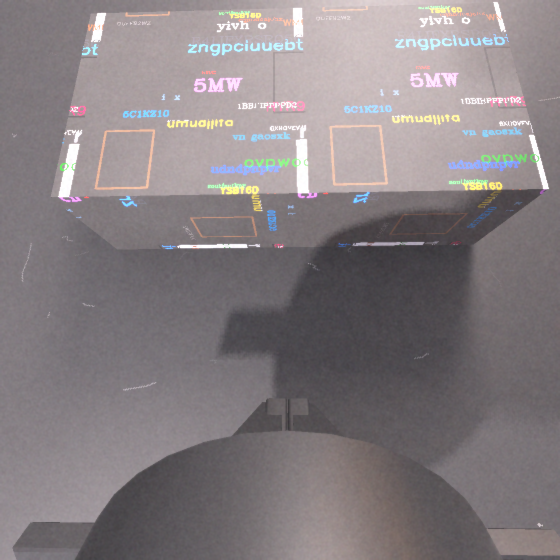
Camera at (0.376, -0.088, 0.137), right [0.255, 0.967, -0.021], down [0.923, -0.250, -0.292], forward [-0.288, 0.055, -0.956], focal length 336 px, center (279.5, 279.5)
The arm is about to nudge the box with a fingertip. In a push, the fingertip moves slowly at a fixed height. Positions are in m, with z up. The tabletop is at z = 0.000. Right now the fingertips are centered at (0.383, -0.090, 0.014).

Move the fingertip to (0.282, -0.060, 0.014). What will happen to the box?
It slides along with almost no turn.

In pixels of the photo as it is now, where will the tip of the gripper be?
(293, 147)
